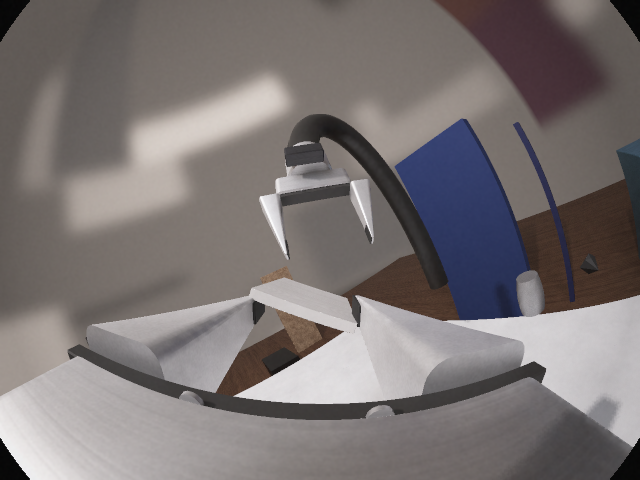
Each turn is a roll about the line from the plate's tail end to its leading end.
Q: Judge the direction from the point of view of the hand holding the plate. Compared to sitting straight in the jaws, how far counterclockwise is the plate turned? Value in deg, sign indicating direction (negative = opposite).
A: -17
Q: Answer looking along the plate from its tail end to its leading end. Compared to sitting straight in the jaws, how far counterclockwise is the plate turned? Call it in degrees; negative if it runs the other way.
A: -17
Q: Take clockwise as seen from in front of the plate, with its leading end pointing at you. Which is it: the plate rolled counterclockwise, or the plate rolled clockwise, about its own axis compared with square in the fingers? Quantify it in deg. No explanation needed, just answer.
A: Counterclockwise, 17°
